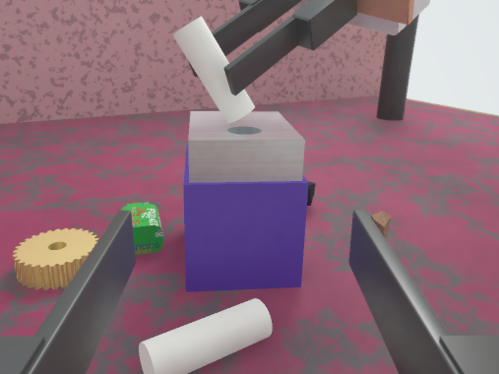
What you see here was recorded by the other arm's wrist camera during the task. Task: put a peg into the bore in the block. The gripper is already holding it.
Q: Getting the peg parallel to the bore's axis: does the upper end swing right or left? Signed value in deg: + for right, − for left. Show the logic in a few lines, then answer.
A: Lower end at [240, 114]
50 mm back along its center line: [197, 42]
If it were straight, that would be at [242, 30]
The difference has a component of 45.1 px left
At about 1.71 px/mm, that's 45.1 / 1.71 = 26.4 mm
Its upper end leans asin(26.4 / 50) = 32° that way, so its lower end points right
Answer: 32
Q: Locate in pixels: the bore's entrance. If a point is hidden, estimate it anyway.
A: [244, 130]
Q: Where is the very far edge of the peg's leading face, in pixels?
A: [240, 111]
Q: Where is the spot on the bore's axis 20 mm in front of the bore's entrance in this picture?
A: [245, 97]
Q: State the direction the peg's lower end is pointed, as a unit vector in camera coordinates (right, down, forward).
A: [0.51, 0.81, 0.29]
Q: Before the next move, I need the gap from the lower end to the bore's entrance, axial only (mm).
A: 7.1 mm
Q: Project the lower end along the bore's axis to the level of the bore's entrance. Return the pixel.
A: [240, 125]
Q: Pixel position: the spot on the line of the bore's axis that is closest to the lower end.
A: [244, 118]
